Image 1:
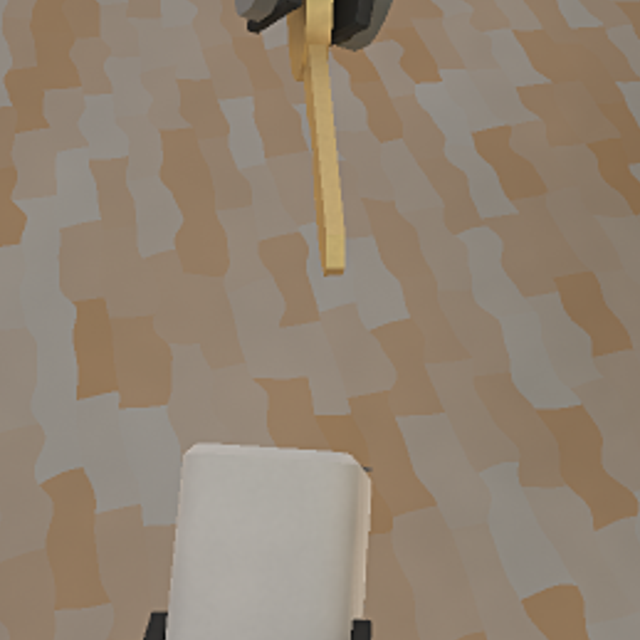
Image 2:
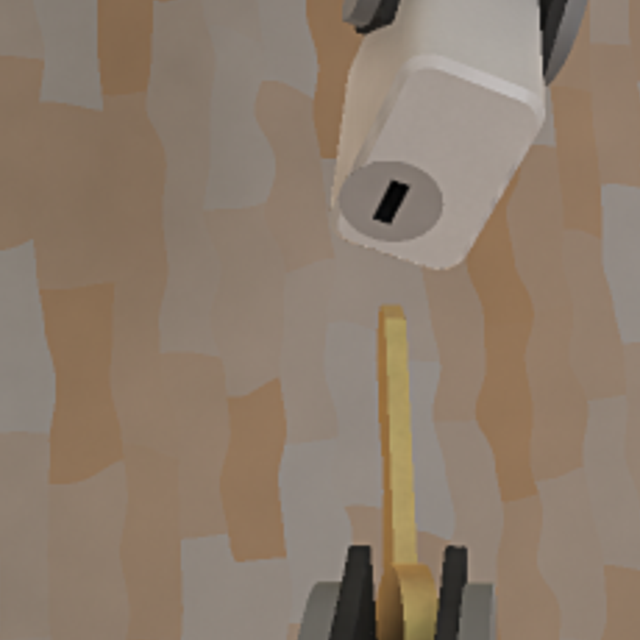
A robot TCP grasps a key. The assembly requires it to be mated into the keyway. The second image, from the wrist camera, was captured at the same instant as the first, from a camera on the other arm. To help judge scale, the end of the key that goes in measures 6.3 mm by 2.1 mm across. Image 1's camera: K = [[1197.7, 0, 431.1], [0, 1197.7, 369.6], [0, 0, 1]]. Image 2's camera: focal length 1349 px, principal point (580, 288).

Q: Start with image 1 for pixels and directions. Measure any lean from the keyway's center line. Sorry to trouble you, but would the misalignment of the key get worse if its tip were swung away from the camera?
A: No

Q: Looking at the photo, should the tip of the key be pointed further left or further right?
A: It should be pointed further left.

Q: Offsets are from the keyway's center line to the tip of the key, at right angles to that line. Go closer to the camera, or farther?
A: Farther.
